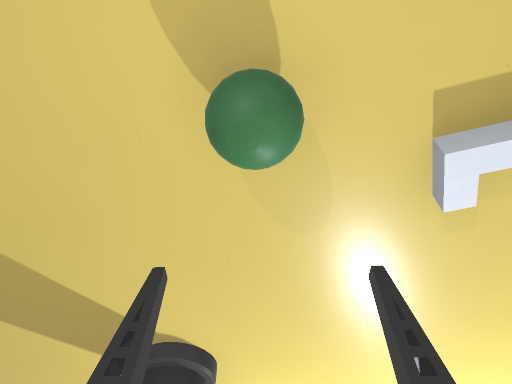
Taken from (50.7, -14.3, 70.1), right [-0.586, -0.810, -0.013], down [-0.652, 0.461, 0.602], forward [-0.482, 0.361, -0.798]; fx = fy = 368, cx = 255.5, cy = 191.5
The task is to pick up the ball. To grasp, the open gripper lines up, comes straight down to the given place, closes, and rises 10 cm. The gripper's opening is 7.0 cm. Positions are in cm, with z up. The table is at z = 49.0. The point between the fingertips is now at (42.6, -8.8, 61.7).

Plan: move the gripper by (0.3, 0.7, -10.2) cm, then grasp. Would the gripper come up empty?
No.

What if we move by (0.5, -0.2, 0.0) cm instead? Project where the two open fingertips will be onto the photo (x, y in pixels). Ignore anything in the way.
(159, 261) and (368, 260)

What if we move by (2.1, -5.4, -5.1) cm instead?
(258, 83) and (446, 78)
